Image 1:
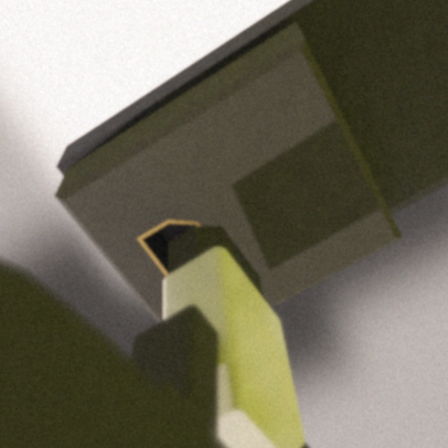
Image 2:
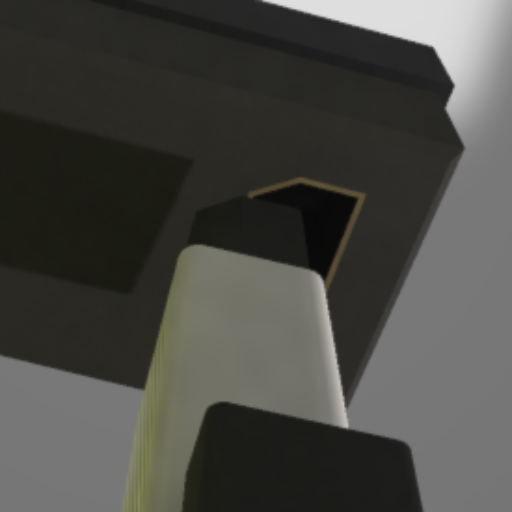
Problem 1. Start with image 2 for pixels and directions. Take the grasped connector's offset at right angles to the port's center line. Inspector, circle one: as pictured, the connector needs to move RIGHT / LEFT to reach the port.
Right

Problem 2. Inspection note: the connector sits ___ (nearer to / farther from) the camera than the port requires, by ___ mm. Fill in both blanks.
Nearer to, 2.1 mm

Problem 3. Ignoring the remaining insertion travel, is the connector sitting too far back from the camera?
No.

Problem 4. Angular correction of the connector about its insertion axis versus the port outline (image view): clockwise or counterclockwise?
clockwise

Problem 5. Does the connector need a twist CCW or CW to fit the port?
It needs a 2° twist CW.

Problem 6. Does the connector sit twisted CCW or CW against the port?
It sits twisted 2° CCW.

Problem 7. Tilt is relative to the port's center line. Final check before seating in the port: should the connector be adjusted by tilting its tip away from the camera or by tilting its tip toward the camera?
It should be adjusted by tilting its tip 5° toward the camera.

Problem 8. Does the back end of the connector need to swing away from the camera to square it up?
Yes

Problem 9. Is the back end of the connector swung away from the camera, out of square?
No
